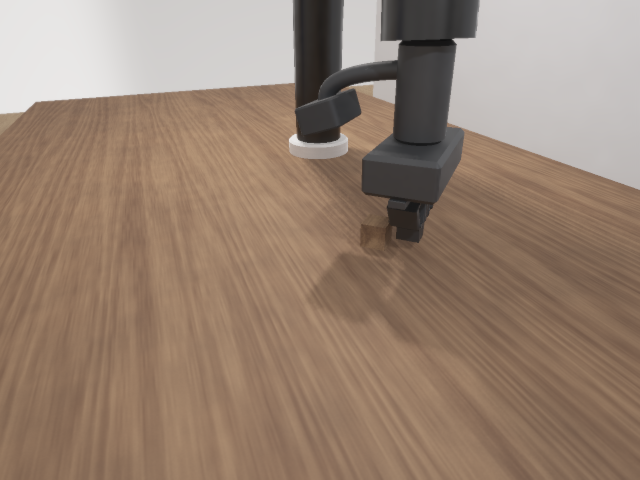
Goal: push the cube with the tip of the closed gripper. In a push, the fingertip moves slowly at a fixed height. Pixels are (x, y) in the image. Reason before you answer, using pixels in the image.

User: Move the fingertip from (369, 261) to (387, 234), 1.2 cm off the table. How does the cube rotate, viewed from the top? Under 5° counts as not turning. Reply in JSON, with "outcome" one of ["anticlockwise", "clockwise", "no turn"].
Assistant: Center of mass: (376, 232)
Looking along the push, its line passes 1.1 cm right of the center of mass.
Pushing on the right turns it counterclockwise.
Answer: {"outcome": "anticlockwise"}
